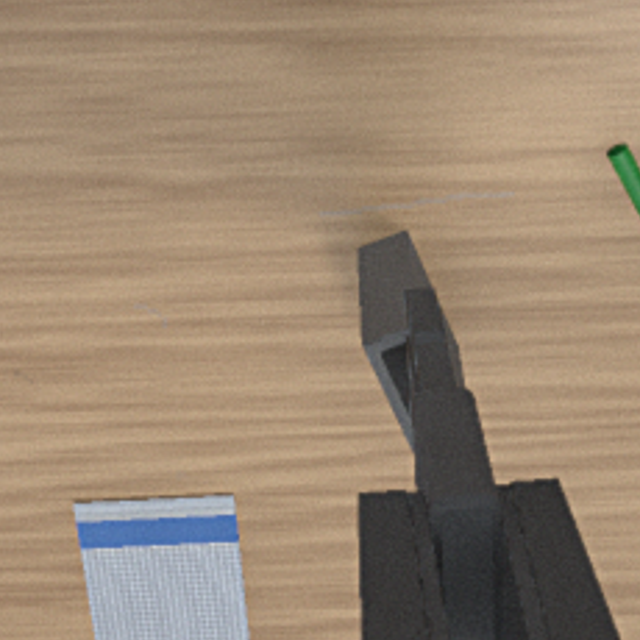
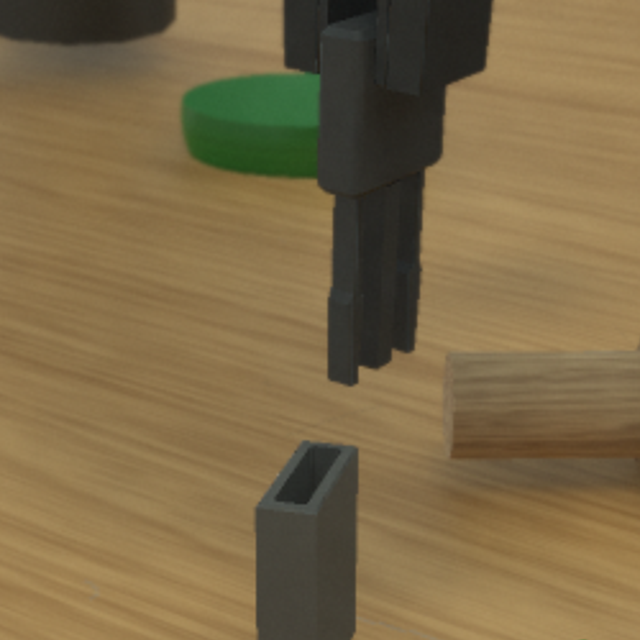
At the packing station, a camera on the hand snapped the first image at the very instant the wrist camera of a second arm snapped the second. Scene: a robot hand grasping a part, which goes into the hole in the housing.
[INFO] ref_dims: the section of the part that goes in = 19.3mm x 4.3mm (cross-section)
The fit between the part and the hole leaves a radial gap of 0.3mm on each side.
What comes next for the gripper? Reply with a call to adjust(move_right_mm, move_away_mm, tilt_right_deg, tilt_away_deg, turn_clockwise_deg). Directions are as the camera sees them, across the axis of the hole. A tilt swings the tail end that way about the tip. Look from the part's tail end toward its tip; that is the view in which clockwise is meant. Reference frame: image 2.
adjust(-9.1, -13.5, -1, 2, -20)
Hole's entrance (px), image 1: [419, 400]
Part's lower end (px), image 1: [421, 344]
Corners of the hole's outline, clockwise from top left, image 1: [378, 352], [410, 340], [459, 448], [428, 459]
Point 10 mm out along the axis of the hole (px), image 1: [424, 438]
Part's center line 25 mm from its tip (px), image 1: [441, 451]
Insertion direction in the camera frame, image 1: [0.01, -0.41, 0.91]
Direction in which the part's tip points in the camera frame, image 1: [-0.03, -0.43, 0.90]
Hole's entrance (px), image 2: [308, 474]
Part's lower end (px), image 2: [372, 364]
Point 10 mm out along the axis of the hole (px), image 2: [308, 409]
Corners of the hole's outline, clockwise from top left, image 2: [310, 445], [342, 449], [306, 505], [272, 500]
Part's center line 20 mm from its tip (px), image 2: [378, 234]
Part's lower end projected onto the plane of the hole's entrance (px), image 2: [370, 437]
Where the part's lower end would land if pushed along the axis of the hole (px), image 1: [416, 303]
